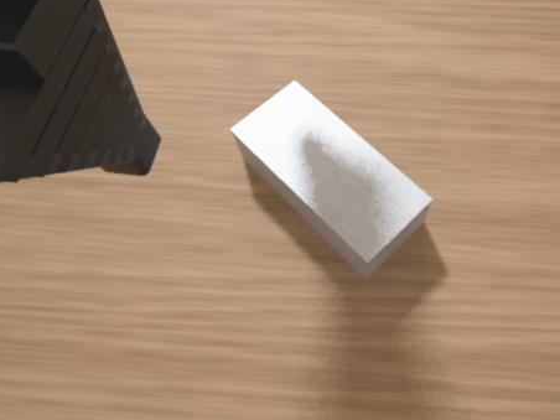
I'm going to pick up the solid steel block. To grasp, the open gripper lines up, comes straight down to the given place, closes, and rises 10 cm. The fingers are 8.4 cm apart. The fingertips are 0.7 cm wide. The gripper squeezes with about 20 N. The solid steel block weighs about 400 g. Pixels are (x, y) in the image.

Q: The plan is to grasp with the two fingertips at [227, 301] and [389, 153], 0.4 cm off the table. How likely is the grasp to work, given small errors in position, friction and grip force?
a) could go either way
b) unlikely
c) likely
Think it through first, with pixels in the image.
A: Way in: clear.
The fingers overlap it by 1.8 cm from their tips.
Width at the pads: 3.2 cm
Once gripped, the pads press on it about 5° from head-on.
Weight: about 400 g
Center of mass: [329, 176], 0.7 cm horizontally from the middle of where it's gripped
The pads can hold that.
Answer: c
